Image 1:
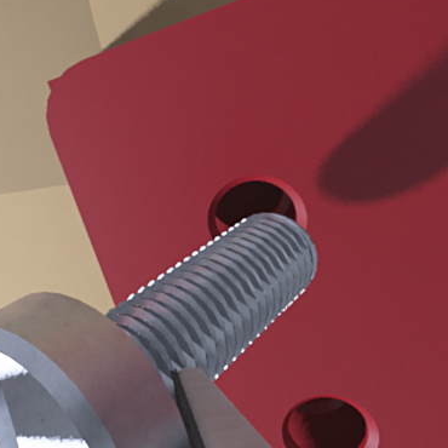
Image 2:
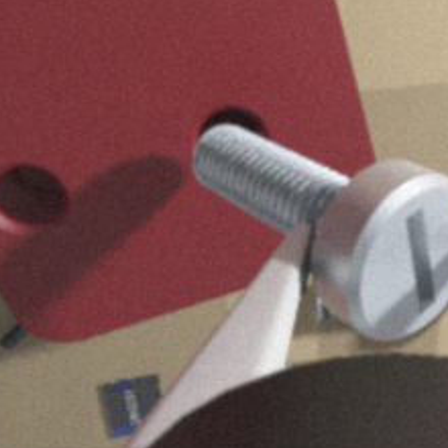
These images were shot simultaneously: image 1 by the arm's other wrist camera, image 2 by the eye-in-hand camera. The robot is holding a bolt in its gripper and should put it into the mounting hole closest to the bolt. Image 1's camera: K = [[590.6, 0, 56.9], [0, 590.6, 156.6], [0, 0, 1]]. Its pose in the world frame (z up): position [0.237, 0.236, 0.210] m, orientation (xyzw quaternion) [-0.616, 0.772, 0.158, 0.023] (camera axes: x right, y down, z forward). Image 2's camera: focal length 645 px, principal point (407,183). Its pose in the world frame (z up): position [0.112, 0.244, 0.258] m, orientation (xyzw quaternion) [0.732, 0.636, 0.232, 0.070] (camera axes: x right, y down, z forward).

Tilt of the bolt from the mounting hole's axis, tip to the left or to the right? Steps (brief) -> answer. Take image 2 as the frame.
Tip at (221,156)
50 mm back along its center line: (326,211)
If it were straight, that would be at (221,235)
The difference has a component of 106.8 px to the right
At about 4.31 px/mm, that's 106.8 / 4.31 = 24.8 mm
Its rear end leans asin(24.8 / 50) = 30° that way, so its tip points to the left
So: Left

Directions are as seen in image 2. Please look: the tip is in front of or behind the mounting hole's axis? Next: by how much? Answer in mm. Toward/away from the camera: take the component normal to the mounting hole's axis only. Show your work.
Image 2: tip at (221,156), mounting hole at (231,141)
Image 1: tip at (275,251), mounting hole at (256,220)
Let g be the gap along the axis, d the offset away from image 2's camera, and s the offset to the right in image 2
s ≈ -2.8 mm
In image 2 it looks 4.3 mm out along the axis: 0.34 g + 0.94 d + 0.02 s = 4.3
In image 1 it looks 7.9 mm out along the axis: 0.32 g - 0.91 d - 0.24 s = 7.9
Solving: g = 17.6 mm, d = -1.7 mm
So: In front, 1.7 mm
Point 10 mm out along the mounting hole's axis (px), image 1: (259,233)
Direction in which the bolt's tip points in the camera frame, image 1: [0.68, -0.23, 0.70]
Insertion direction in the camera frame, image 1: [0.23, -0.22, 0.95]
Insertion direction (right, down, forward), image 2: [-0.25, -0.40, 0.88]
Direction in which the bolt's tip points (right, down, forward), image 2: [-0.70, -0.30, 0.65]
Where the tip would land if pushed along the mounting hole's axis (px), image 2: (221,136)
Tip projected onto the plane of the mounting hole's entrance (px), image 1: (267,227)
